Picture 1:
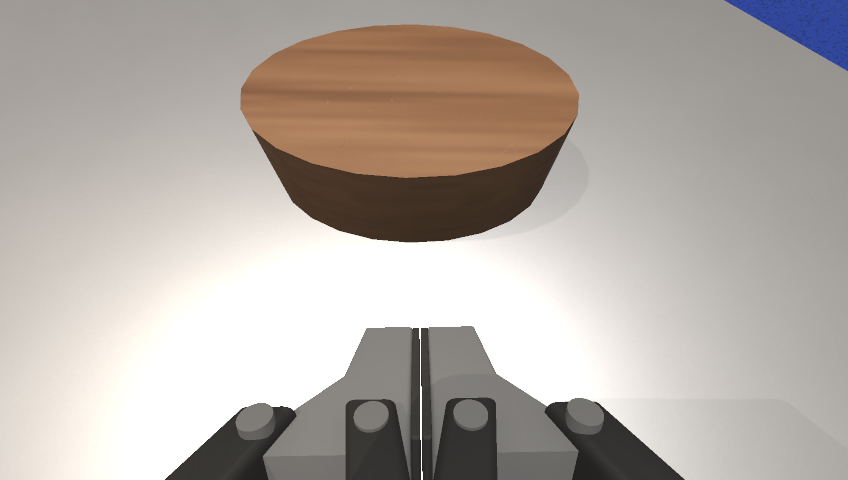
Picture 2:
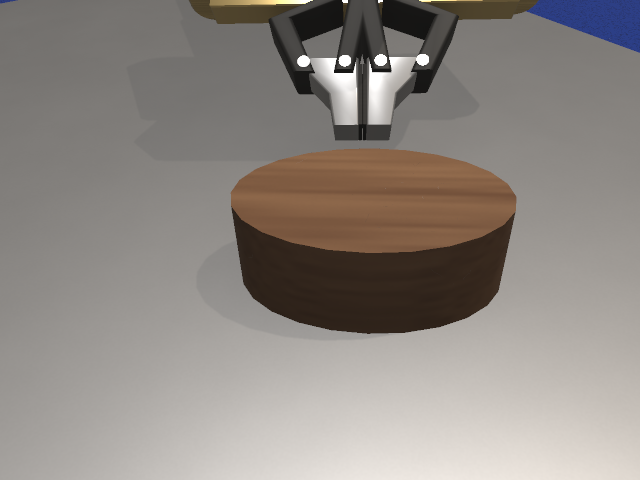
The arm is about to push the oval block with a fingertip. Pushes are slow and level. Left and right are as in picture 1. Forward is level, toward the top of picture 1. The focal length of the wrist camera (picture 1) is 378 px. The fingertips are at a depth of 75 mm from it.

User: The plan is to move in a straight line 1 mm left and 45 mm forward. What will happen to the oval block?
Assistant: It slides along with almost no turn.

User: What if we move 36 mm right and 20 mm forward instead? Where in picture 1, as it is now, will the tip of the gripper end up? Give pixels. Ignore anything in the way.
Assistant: [584, 268]

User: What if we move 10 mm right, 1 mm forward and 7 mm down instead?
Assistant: [466, 359]
